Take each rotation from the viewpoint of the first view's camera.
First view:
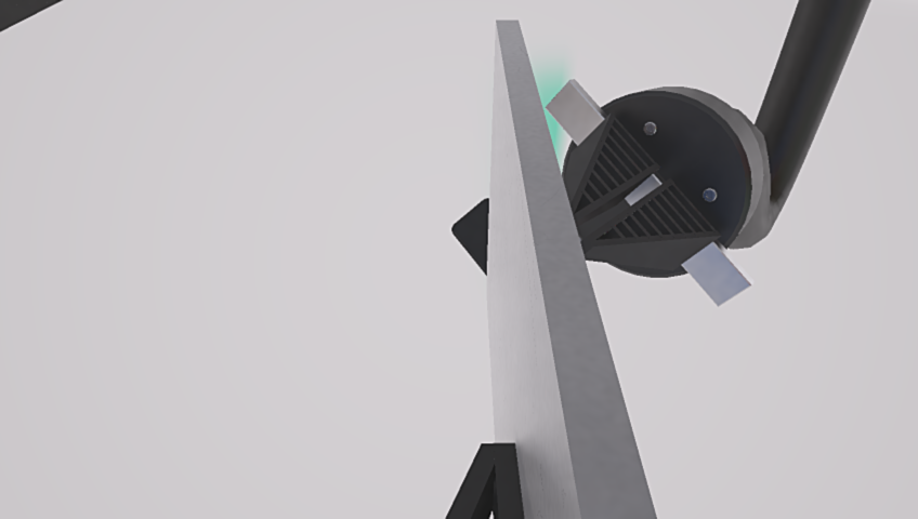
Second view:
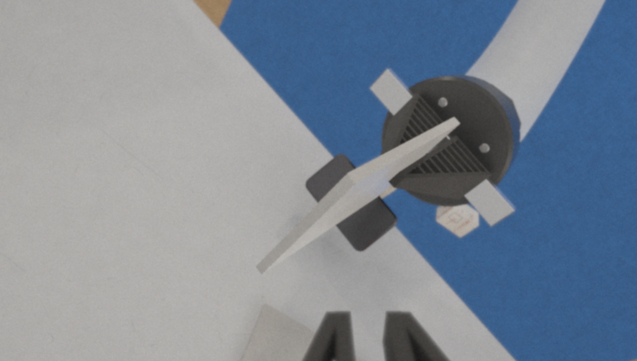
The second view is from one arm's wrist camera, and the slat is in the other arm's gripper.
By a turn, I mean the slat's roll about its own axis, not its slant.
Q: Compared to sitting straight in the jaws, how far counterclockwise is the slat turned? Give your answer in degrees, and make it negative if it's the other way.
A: 0
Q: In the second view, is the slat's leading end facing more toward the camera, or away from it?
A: toward
